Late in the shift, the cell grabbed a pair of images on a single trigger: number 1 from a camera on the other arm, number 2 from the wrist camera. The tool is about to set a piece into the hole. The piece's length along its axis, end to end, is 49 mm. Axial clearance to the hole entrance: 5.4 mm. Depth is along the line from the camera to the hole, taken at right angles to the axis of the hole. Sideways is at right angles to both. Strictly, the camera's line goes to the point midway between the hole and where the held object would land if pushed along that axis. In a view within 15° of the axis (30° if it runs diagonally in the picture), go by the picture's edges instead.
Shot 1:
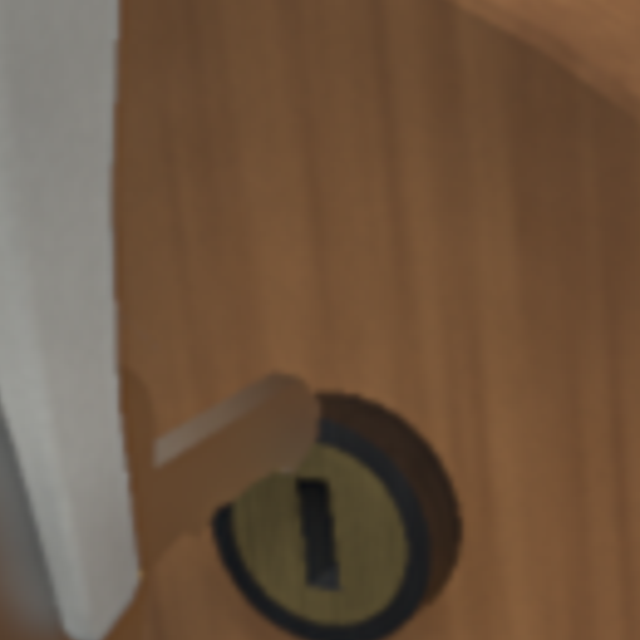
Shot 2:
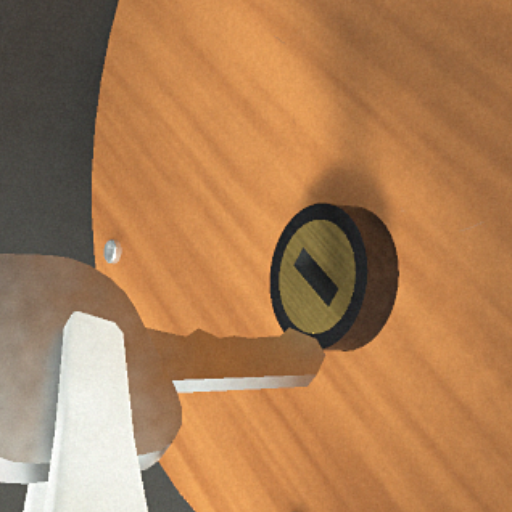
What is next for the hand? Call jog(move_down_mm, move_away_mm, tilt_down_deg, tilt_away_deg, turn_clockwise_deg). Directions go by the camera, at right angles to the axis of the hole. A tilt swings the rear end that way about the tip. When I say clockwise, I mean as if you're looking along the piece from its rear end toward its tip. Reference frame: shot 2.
jog(-9.0, 7.2, -2, 2, -10)
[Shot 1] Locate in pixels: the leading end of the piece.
(304, 416)
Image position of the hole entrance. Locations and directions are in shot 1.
(318, 534)
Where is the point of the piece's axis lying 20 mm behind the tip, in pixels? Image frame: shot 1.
(154, 511)
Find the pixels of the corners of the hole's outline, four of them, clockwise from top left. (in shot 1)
(294, 475), (330, 479), (341, 591), (307, 587)
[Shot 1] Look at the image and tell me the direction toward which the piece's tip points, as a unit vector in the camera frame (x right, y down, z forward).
[0.44, -0.37, 0.82]
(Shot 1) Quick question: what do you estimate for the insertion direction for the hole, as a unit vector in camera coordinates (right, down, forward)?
[0.45, -0.41, 0.79]
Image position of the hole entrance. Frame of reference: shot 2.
(315, 276)
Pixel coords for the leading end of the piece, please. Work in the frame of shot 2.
(316, 352)
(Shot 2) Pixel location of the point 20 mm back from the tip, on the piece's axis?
(173, 356)
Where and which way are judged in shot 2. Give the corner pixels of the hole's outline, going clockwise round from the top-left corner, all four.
(303, 246), (339, 288), (328, 307), (293, 265)
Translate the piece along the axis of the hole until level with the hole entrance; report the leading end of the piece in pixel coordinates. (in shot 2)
(352, 353)
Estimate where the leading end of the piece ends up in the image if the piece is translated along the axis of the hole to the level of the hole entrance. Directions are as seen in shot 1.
(341, 389)
